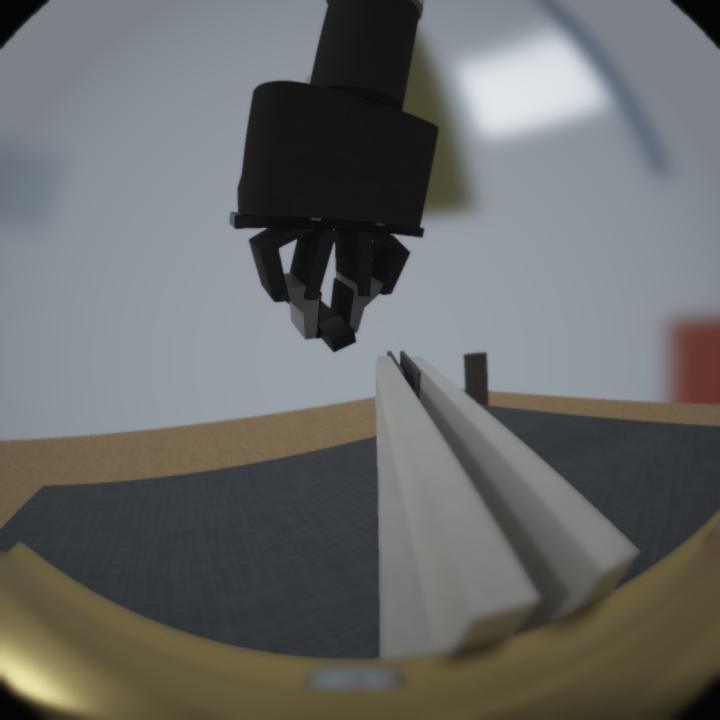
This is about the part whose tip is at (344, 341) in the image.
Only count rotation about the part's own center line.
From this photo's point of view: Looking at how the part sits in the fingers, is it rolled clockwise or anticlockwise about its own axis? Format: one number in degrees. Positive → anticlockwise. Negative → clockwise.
18.4
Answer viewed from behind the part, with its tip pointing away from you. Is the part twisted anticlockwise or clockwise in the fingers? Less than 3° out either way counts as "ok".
Clockwise
